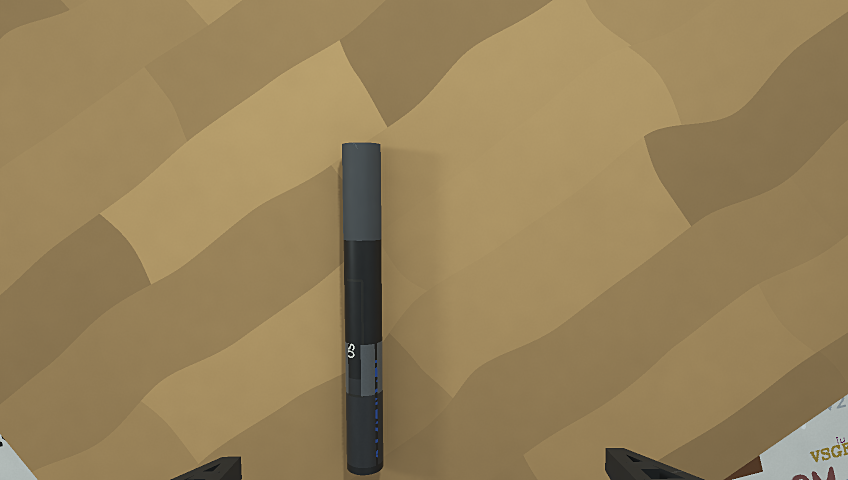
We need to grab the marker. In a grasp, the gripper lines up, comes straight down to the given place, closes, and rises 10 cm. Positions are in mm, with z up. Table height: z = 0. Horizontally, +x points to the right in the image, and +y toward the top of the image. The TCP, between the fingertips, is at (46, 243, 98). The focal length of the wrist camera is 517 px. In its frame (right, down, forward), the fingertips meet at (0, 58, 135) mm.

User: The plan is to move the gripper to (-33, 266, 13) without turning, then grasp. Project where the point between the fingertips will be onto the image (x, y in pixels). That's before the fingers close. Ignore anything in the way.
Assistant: (233, 308)

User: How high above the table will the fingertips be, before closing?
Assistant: 13 mm

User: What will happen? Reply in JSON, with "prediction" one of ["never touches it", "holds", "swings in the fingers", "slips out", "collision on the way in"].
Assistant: {"prediction": "collision on the way in"}
